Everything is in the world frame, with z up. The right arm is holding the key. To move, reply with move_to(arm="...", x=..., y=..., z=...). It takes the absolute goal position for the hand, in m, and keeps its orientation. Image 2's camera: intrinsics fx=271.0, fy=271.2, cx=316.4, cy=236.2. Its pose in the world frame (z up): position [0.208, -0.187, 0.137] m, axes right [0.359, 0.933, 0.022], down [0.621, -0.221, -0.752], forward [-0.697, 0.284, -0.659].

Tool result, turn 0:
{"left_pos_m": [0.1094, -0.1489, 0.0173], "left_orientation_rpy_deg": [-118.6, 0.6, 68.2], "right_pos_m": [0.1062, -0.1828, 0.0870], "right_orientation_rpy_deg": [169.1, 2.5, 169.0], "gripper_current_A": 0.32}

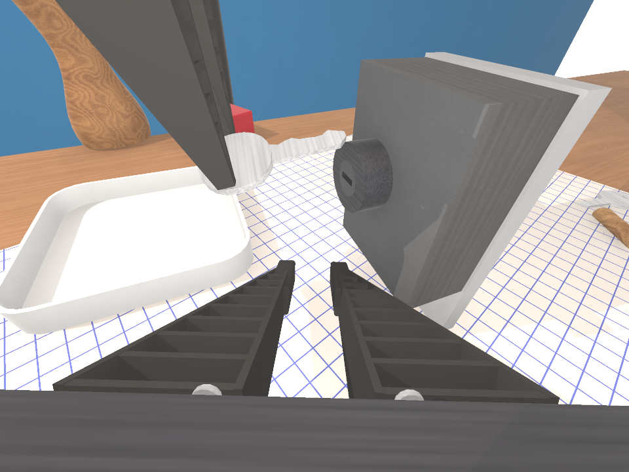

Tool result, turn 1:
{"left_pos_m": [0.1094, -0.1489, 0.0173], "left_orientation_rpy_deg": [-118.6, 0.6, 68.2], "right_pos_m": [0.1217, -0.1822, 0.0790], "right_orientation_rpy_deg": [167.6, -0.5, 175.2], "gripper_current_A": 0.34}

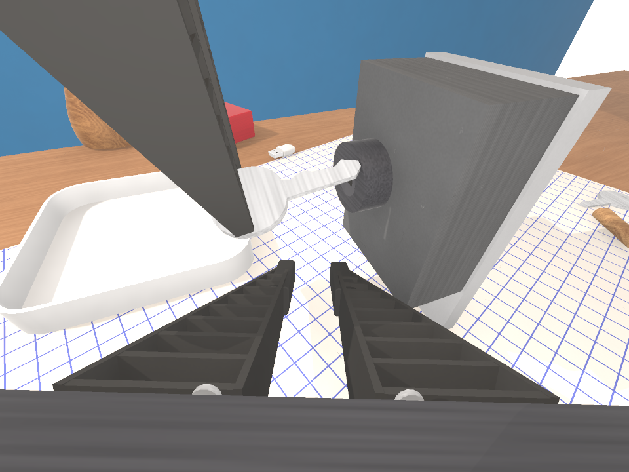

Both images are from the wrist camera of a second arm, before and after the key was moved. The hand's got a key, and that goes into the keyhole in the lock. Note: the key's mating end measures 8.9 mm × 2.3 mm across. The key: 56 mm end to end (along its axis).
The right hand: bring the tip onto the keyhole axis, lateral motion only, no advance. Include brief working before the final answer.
Now at [0.1217, -0.1822, 0.0790]
Move by [-0.0089, 0.0000, -0.0104]
x: 0.1217 - 0.0089 = 0.1128
y: -0.1822 + 0.0000 = -0.1822
z: 0.0790 - 0.0104 = 0.0686
So: move_to(arm="right", x=0.1128, y=-0.1822, z=0.0686)
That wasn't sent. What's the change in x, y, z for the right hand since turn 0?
[0.0155, 0.0006, -0.0080]
